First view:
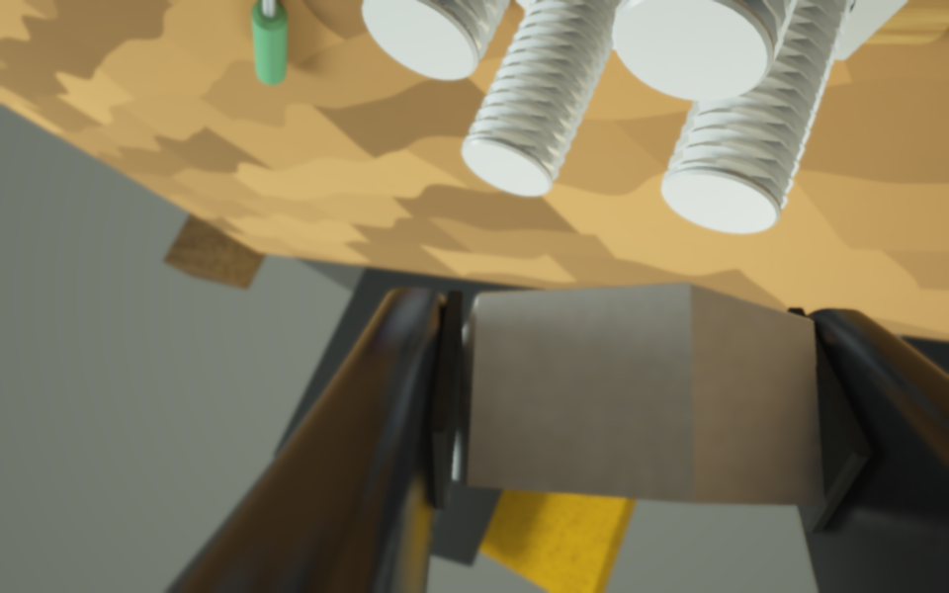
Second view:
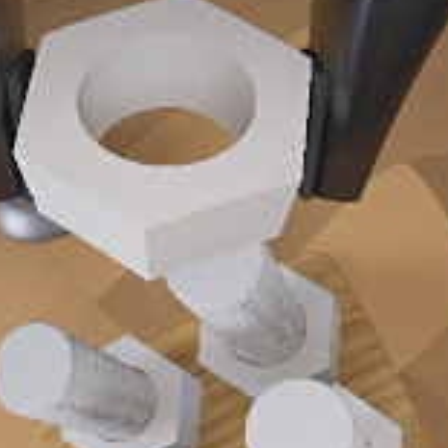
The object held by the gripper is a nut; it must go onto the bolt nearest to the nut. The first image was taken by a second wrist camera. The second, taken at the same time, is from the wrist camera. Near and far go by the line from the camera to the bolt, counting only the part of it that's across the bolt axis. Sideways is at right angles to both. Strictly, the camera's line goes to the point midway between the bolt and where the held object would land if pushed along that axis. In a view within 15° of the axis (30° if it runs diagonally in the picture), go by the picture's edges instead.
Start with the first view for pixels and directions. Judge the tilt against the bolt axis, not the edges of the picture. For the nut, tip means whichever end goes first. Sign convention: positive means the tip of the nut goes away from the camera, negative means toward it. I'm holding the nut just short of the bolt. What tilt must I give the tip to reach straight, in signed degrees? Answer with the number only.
2.6
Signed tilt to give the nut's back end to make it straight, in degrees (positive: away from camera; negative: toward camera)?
-2.6°
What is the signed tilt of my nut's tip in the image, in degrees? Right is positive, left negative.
-19.8°
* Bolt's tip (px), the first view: (687, 52)
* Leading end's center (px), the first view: (618, 324)
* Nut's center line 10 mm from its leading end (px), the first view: (618, 419)
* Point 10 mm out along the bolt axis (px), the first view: (660, 121)
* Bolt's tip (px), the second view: (213, 259)
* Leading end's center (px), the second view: (166, 164)
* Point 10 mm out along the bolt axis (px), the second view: (196, 238)
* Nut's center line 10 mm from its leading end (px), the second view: (166, 126)
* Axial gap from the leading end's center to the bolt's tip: 35 mm
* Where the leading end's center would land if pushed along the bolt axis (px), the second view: (233, 255)
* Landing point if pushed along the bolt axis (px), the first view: (719, 60)
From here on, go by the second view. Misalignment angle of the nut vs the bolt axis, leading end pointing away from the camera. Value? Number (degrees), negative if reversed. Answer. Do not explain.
11.8
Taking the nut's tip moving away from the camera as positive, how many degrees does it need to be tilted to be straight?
-11.8°
